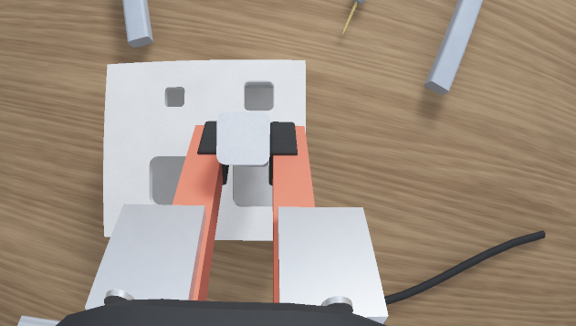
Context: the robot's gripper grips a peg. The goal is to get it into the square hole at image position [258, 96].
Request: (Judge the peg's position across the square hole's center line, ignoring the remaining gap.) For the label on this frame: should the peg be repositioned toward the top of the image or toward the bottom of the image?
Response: Top
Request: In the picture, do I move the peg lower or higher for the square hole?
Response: Move it higher in the picture.
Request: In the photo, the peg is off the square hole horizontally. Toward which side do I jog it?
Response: The right side
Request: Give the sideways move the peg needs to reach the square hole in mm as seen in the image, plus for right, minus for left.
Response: +2.0 mm
